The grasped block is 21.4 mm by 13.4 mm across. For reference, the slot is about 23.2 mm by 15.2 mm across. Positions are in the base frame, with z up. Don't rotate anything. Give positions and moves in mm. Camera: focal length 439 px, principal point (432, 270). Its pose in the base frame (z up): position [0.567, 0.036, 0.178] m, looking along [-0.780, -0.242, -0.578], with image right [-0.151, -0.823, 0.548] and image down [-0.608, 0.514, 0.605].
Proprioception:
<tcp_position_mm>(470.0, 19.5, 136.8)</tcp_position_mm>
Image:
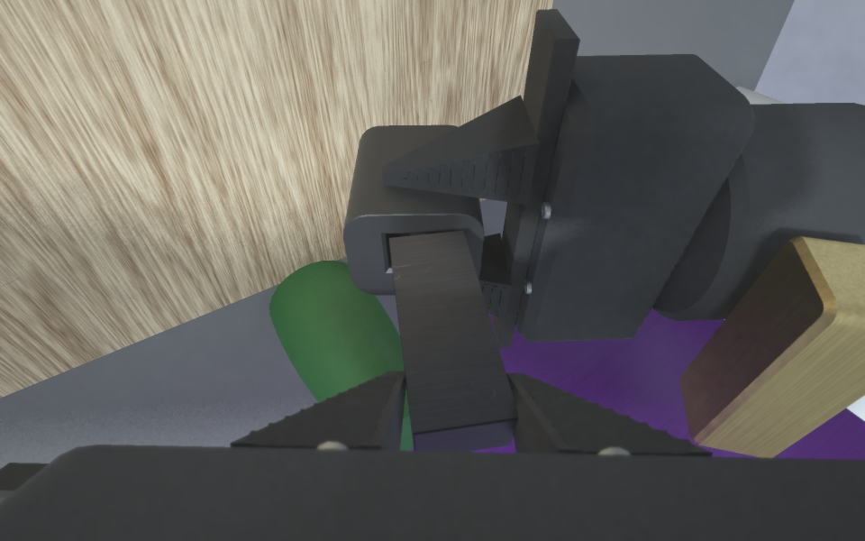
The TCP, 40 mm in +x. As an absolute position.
(510.0, 19.5, 136.8)
